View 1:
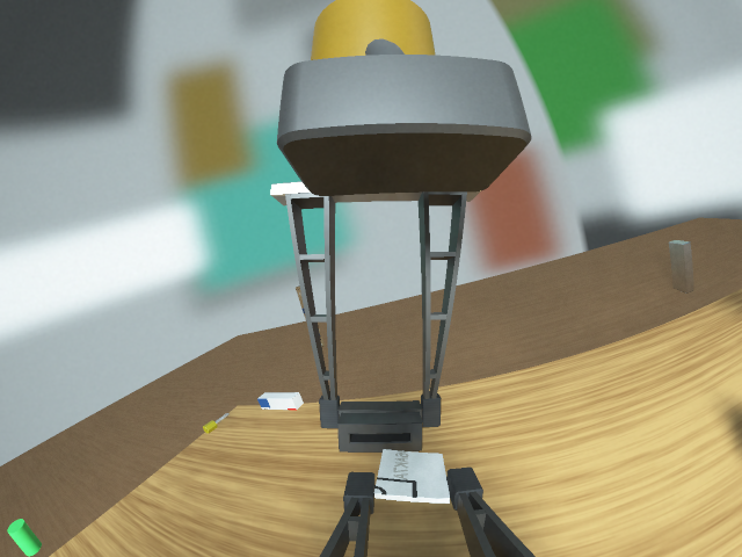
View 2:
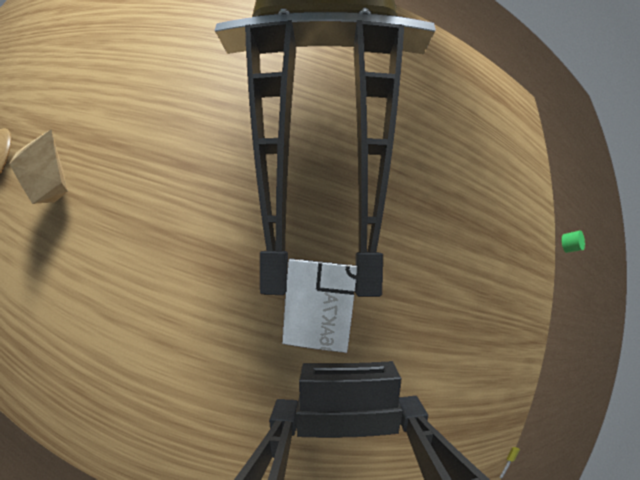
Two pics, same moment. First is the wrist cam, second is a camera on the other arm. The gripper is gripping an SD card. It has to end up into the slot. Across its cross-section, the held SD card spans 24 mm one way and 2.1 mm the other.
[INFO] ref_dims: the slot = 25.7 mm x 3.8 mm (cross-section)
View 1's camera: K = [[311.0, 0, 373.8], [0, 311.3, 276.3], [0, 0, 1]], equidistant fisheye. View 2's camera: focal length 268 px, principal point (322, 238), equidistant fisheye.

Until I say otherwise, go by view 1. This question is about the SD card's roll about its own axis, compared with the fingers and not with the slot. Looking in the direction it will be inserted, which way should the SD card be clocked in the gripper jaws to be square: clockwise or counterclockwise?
Counterclockwise
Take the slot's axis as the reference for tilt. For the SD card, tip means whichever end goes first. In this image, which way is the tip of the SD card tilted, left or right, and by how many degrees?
Right, 6 degrees
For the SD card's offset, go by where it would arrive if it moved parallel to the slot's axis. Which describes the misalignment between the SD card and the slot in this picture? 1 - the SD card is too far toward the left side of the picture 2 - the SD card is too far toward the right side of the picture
2
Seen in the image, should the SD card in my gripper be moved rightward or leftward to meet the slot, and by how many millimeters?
Leftward, 12.6 mm
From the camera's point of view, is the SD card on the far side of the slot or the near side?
The far side
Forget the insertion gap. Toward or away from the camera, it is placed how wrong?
Too far away from the camera
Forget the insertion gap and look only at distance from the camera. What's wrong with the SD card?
Too far from the camera.
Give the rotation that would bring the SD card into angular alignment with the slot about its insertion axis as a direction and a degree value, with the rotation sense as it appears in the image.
anticlockwise 6 deg
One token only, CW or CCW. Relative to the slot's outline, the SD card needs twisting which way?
CCW
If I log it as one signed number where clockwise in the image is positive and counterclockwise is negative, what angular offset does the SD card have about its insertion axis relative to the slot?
6°
